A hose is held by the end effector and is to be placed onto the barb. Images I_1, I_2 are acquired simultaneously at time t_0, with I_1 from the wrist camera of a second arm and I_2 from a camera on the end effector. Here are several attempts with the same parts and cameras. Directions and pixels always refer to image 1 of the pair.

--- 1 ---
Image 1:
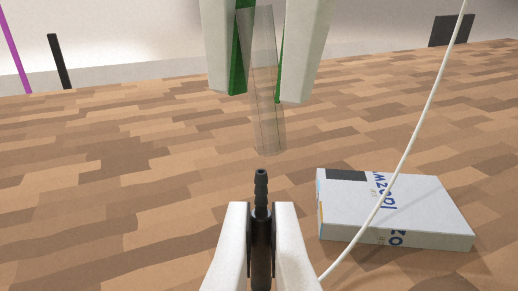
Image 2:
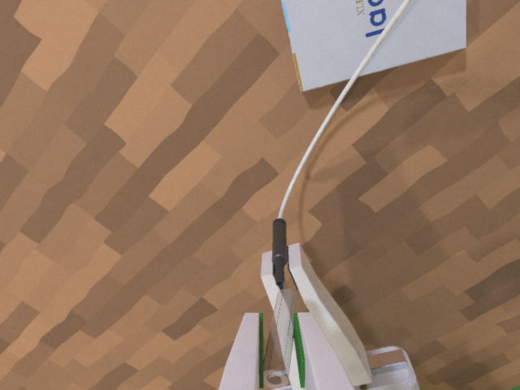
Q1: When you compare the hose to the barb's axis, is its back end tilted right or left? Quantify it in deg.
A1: Left, 8 degrees
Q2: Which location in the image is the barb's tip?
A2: (261, 171)
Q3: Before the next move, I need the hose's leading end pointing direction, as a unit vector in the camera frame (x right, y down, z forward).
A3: [0.13, 0.90, 0.42]

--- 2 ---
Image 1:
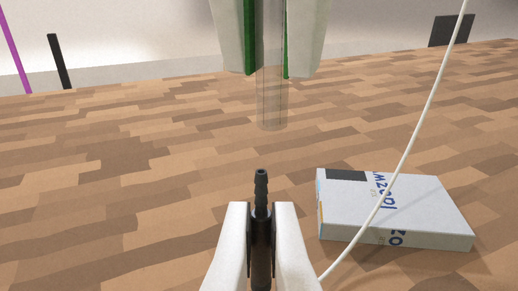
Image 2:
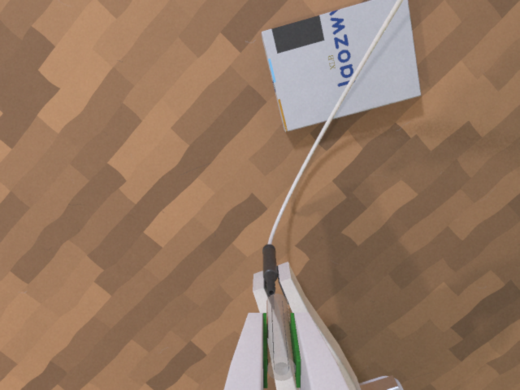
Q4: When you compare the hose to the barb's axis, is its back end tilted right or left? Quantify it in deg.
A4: 0 degrees
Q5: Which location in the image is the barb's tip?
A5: (261, 171)
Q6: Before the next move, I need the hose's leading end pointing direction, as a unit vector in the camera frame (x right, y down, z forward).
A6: [0.01, 0.89, 0.46]
